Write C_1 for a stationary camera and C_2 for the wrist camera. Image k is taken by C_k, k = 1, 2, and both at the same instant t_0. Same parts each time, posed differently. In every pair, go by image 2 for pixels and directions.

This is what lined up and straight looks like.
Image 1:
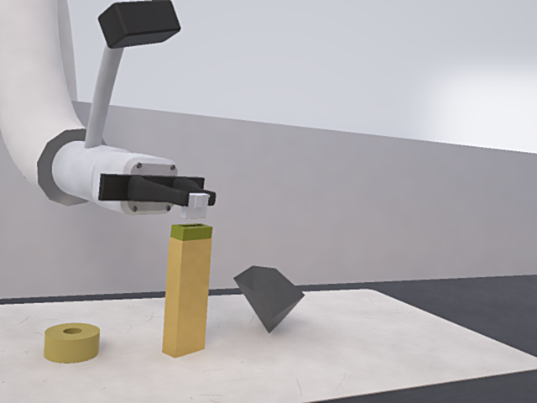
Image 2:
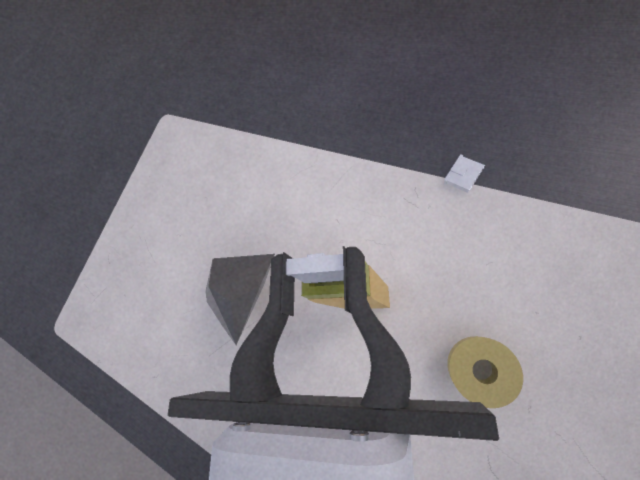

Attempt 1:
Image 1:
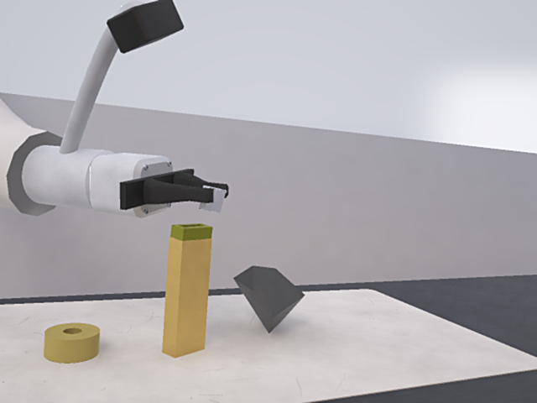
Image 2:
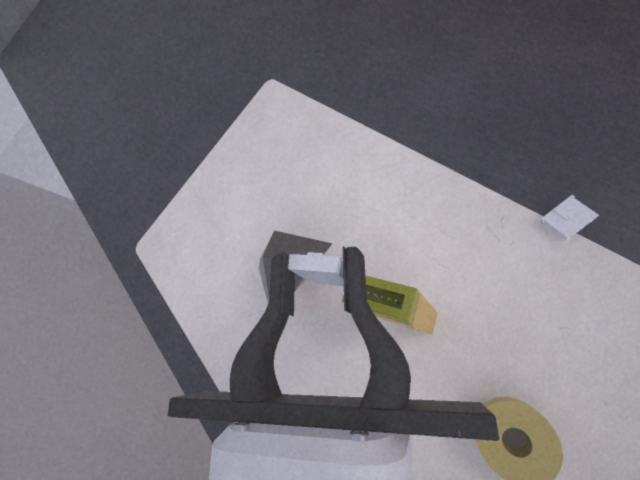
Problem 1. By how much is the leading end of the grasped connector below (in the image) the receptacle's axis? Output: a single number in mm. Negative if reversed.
-5.6
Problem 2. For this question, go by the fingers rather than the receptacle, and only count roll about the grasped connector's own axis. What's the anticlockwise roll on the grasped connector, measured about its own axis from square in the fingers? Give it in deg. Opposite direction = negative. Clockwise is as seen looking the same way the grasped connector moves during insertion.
-13
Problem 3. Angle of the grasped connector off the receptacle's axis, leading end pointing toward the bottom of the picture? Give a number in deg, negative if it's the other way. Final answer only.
+5
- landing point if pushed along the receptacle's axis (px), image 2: [343, 285]

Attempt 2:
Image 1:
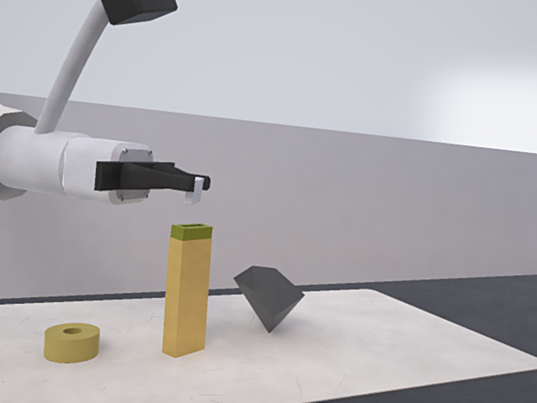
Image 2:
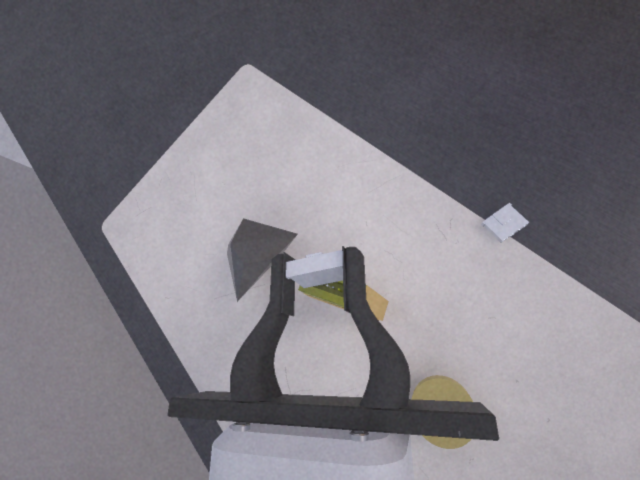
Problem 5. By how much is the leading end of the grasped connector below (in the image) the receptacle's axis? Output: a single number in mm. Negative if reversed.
+0.3
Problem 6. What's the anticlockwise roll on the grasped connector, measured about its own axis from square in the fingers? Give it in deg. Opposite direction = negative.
+8
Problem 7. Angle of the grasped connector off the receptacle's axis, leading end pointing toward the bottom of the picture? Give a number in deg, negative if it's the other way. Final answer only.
+2
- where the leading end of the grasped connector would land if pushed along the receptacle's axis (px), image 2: [337, 285]

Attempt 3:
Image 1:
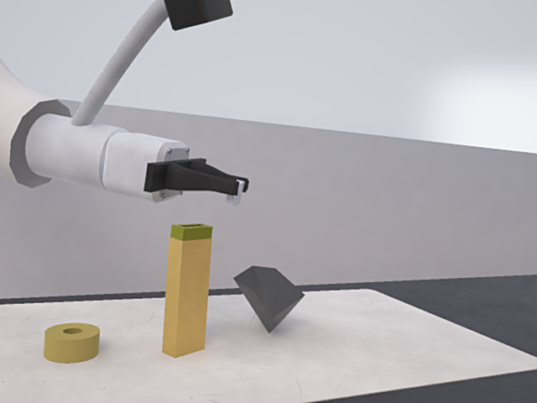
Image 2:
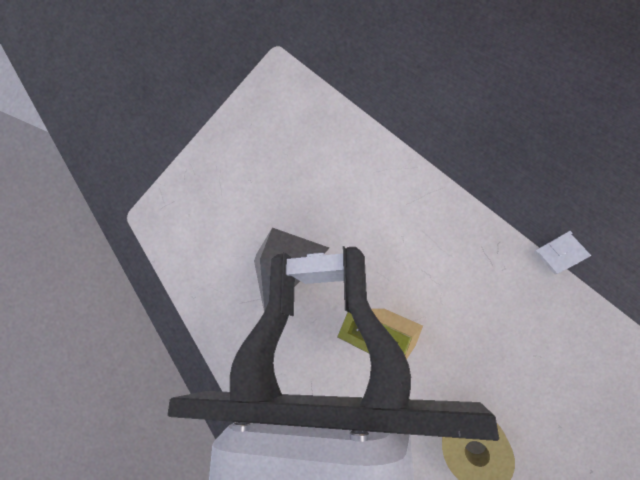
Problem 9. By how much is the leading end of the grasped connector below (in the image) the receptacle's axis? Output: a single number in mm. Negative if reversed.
-25.0
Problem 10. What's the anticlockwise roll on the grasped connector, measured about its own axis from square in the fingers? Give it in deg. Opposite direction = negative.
0
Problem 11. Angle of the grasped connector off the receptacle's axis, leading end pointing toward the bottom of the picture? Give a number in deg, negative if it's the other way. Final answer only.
+5
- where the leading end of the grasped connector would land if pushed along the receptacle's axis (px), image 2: [341, 282]
